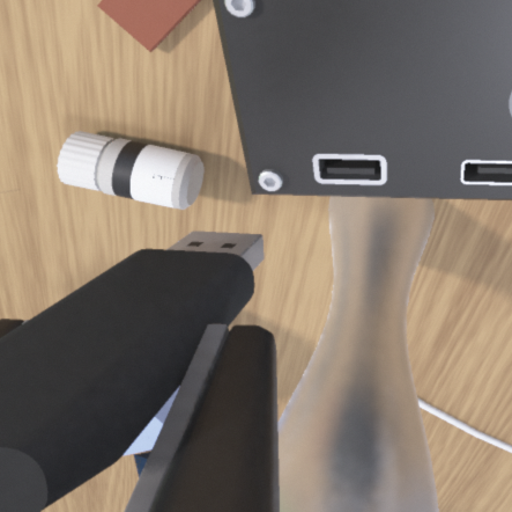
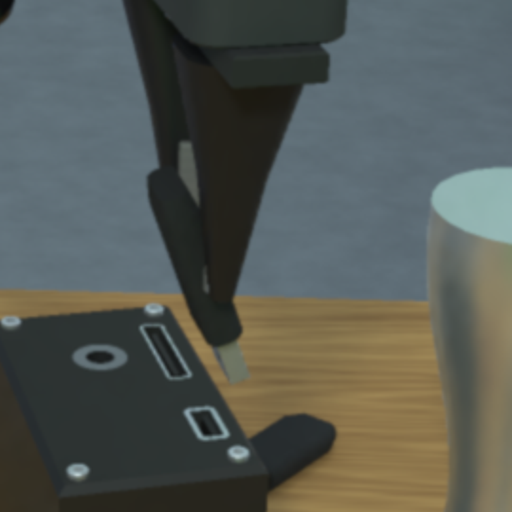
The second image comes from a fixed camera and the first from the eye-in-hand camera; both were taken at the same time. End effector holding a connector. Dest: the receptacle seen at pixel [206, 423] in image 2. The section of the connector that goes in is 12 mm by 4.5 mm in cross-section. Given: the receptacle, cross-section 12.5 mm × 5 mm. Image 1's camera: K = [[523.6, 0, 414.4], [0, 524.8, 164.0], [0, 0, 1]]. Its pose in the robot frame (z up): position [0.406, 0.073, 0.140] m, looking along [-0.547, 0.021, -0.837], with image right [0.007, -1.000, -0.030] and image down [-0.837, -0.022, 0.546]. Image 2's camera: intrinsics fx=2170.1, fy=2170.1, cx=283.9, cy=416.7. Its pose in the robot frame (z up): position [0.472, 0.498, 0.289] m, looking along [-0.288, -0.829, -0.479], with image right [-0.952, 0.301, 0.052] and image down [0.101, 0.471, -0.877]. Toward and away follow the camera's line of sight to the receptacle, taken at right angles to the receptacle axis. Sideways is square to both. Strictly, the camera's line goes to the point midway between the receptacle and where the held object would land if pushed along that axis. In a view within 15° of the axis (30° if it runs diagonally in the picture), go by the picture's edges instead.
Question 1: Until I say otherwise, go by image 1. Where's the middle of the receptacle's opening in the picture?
[350, 169]

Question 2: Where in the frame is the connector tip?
[228, 244]

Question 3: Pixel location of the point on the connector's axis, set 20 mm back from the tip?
[161, 303]

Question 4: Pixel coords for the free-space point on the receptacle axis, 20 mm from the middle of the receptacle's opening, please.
[334, 235]

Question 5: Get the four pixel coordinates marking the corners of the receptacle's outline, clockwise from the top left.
[317, 158], [380, 159], [381, 180], [320, 179]

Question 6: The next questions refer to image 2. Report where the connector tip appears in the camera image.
[232, 367]

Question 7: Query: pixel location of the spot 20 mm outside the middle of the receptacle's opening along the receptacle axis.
[209, 343]

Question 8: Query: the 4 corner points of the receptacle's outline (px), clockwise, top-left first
[188, 411], [209, 409], [224, 435], [203, 437]

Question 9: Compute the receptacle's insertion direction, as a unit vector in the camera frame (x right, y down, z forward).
[-0.05, 0.88, 0.48]

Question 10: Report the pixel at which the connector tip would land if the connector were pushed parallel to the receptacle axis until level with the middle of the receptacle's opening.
[228, 460]

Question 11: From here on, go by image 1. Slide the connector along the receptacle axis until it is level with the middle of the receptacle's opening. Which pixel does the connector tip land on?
[265, 168]

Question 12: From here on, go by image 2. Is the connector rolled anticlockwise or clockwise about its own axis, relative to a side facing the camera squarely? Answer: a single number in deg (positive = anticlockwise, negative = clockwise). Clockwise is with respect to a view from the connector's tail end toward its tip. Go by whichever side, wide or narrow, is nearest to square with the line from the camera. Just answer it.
6

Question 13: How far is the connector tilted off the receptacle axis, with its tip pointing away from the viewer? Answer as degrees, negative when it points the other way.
9

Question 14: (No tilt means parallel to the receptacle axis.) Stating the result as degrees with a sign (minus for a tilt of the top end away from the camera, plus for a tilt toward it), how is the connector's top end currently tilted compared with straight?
+9°

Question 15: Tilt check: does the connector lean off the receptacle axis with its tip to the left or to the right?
Right

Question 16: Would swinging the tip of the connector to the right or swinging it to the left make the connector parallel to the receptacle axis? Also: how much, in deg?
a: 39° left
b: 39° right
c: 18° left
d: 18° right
c

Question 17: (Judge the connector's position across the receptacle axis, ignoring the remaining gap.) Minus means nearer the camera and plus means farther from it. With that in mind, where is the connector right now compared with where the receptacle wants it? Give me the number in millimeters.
-16.2 mm

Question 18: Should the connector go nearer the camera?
No
